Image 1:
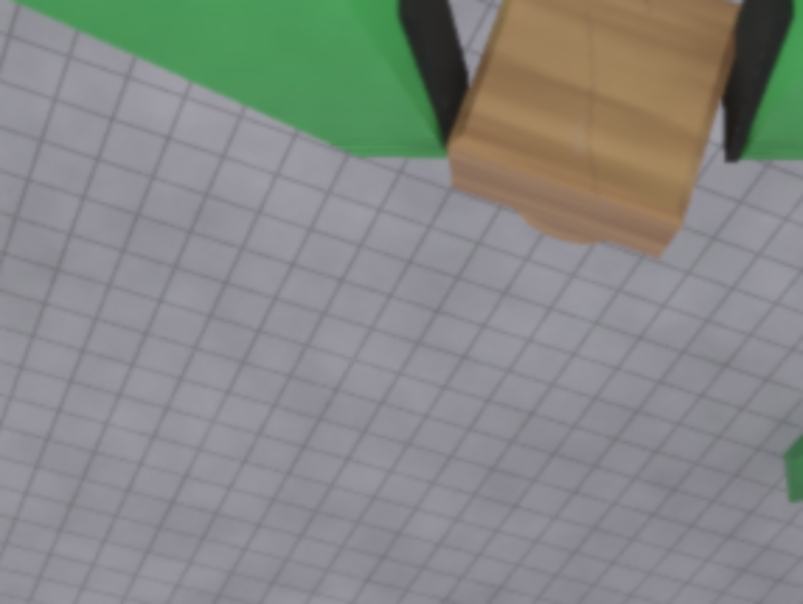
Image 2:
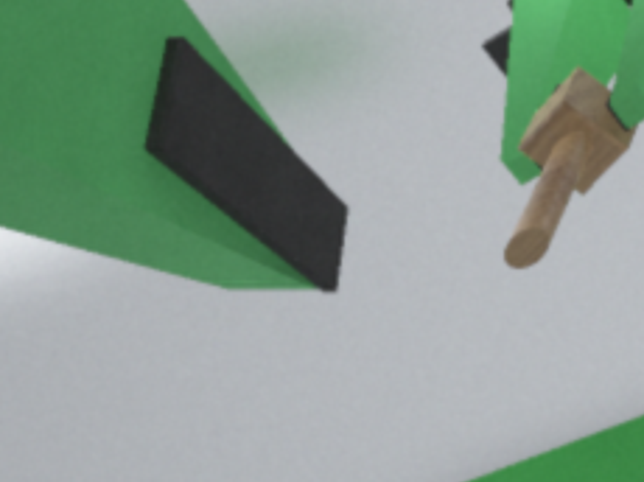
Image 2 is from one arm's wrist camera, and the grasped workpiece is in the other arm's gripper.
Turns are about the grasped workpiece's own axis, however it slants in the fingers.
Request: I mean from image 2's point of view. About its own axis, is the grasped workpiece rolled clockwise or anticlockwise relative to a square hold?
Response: Anticlockwise
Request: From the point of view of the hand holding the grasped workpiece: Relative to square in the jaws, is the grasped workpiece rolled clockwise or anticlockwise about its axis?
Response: Clockwise
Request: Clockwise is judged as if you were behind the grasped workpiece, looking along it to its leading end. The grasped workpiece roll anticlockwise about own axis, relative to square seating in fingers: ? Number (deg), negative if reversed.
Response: -18
